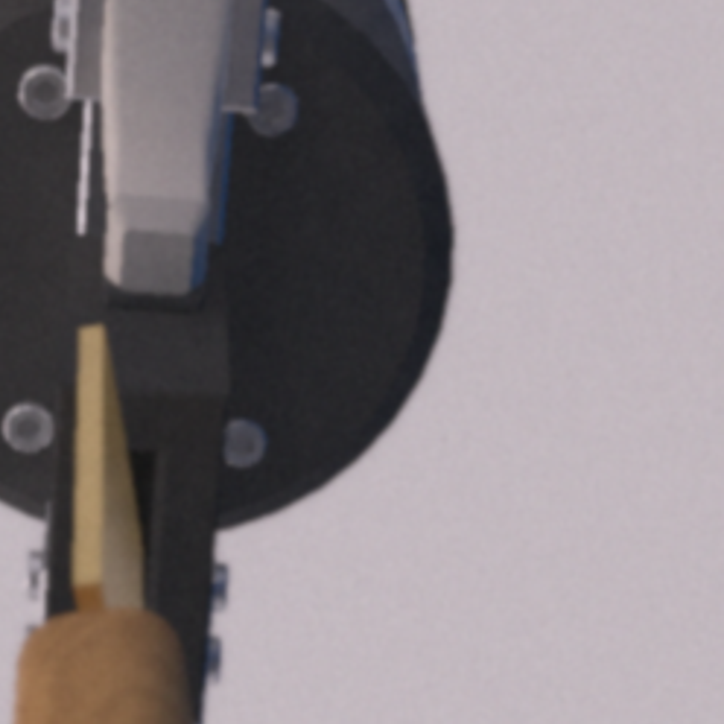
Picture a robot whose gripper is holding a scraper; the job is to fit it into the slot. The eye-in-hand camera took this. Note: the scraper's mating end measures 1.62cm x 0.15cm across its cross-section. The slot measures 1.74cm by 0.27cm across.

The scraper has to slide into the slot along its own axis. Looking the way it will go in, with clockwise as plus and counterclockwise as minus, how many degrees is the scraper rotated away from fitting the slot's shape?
-13°
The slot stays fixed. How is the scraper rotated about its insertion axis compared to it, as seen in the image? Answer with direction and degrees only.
counterclockwise 13 degrees
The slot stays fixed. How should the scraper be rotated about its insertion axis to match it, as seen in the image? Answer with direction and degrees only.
clockwise 13 degrees
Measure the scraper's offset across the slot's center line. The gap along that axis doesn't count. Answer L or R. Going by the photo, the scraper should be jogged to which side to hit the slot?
R
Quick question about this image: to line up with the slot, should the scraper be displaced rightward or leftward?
It should be displaced rightward.
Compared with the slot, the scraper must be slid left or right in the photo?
Right
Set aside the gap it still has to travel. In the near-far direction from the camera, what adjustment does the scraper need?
Move it farther from the camera.
